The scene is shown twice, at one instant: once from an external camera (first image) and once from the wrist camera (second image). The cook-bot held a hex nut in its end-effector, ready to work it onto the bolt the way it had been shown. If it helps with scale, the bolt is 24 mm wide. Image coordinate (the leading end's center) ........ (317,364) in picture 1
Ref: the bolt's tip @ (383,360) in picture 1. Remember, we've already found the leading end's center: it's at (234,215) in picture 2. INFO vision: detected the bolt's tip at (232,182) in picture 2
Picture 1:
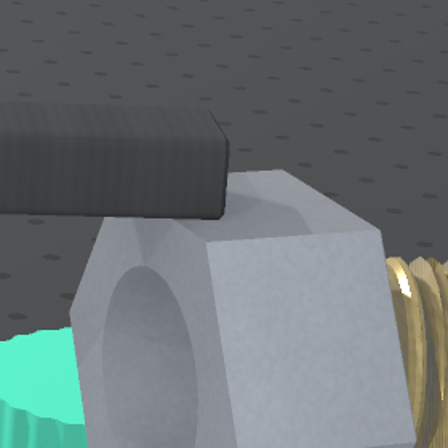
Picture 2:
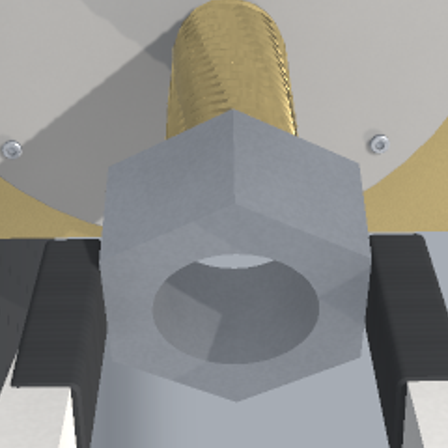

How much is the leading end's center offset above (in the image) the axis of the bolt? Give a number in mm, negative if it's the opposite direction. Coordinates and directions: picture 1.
-0.6
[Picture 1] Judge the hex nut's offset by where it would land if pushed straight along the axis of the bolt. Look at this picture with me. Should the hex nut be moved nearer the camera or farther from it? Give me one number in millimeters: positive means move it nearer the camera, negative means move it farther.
-1.8 mm
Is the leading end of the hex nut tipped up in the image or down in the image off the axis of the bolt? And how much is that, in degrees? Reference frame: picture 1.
up, 6°
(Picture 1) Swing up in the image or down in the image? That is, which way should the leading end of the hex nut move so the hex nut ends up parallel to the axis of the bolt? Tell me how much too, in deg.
down, 6°
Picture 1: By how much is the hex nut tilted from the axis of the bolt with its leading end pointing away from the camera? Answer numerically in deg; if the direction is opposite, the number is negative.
15
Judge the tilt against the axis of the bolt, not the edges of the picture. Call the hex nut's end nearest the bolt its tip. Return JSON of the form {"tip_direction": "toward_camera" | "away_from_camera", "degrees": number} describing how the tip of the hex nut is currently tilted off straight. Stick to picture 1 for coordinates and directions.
{"tip_direction": "away_from_camera", "degrees": 15}
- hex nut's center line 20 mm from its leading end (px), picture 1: (151,380)
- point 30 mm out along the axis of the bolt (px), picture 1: (116,355)
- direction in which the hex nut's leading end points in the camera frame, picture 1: [0.92, -0.03, 0.39]
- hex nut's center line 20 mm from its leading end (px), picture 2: (235,310)
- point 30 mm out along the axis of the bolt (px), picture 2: (235,276)
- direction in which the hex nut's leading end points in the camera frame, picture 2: [-0.01, -0.71, 0.70]
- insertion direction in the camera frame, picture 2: [-0.01, -0.49, 0.87]
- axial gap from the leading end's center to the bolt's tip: 8.0 mm
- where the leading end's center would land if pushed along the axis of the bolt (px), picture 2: (233,192)
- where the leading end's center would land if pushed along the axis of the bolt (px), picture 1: (387,366)
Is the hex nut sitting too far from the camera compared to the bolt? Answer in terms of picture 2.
Yes
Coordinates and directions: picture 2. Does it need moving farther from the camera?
No.
